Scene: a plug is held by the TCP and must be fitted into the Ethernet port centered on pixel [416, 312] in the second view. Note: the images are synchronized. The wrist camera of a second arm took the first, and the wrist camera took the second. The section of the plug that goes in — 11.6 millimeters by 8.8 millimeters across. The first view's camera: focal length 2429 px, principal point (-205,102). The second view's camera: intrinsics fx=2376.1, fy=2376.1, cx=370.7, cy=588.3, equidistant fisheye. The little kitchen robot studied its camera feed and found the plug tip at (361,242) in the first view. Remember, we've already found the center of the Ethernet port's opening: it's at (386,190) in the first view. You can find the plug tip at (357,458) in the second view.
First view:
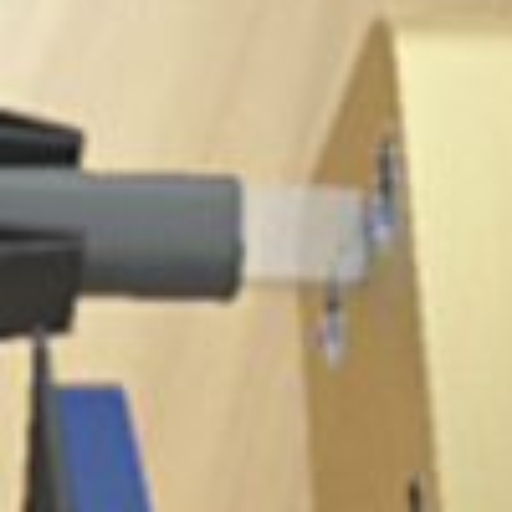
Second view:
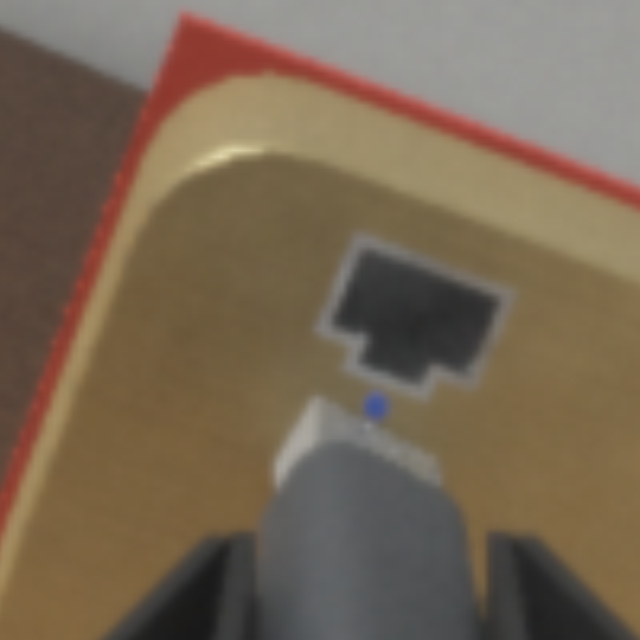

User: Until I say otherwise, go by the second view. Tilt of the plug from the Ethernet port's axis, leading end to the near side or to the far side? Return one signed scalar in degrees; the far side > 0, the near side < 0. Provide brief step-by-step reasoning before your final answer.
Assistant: If it were straight, the plug would be seen about 20° from end-on
It's seen about 22° from end-on
Its back end leans 22 - 20 = 2° to the far side, so its leading end points to the near side
=> -2

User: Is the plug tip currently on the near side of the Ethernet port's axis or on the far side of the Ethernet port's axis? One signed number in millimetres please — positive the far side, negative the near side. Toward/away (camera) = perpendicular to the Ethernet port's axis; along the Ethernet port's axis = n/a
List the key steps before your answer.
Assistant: The second view: leading end at (357,458), Ethernet port at (416,312)
The first view: leading end at (361,242), Ethernet port at (386,190)
Let g be the gap along the axis, d the offset away from the second view's camera, and s the offset to the right in the second view
s ≈ -6.9 mm
In the second view it looks 10.7 mm out along the axis: 0.29 g + 0.95 d + 0.06 s = 10.7
In the first view it looks 2.9 mm out along the axis: 0.98 g + 0.11 d - 0.19 s = 2.9
Solving: g = 0.3 mm, d = 11.6 mm
=> 11.6
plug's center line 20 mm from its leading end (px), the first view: (196,237)
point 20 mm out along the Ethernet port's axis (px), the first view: (216,184)
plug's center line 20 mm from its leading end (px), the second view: (363,555)
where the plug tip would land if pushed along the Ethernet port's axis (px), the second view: (357,457)
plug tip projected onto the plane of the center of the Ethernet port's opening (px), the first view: (364,242)

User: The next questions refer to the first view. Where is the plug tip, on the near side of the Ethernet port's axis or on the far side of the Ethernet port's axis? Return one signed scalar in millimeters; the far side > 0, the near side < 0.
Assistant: 11.8

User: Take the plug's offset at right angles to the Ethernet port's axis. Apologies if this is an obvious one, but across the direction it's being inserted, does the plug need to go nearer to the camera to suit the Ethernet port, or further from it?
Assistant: nearer
